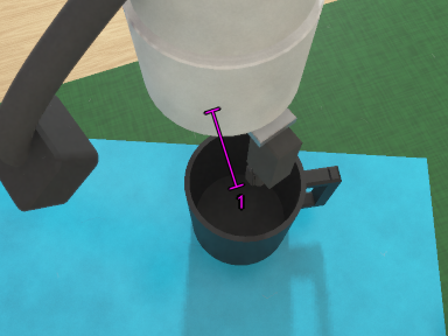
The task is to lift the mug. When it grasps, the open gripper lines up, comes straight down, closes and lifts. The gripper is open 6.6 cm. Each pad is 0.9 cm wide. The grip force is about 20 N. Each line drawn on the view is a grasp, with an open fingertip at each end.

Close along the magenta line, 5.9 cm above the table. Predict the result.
It's held firmly, and lifts cleanly.
